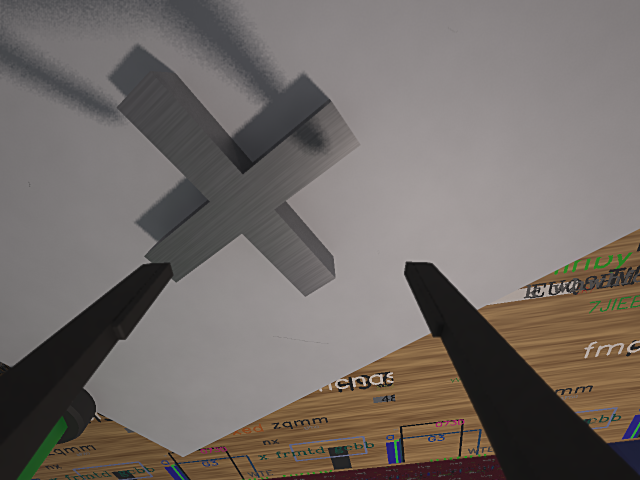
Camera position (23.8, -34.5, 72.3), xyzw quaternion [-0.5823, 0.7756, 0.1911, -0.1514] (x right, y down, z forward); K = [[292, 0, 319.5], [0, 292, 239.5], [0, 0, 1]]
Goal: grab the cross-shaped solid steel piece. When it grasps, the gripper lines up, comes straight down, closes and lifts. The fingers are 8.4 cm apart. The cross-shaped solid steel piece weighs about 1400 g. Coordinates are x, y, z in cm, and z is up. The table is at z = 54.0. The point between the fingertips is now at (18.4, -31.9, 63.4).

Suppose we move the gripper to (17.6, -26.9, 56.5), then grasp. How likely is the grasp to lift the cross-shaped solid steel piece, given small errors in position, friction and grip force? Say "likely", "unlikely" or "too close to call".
unlikely

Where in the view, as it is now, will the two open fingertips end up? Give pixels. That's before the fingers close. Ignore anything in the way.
(154, 233) and (293, 233)

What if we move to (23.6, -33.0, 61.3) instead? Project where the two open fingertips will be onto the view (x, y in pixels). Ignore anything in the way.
(150, 103) and (397, 103)

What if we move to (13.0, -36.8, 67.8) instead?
(351, 459) and (633, 456)

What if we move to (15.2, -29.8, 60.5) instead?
(191, 296) and (355, 295)

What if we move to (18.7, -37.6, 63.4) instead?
(322, 221) and (571, 220)

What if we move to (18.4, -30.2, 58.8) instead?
(182, 224) and (347, 224)

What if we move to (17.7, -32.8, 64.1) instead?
(195, 289) and (436, 287)

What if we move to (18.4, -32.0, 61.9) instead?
(191, 246) and (396, 245)

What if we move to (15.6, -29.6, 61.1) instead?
(179, 299) and (352, 298)
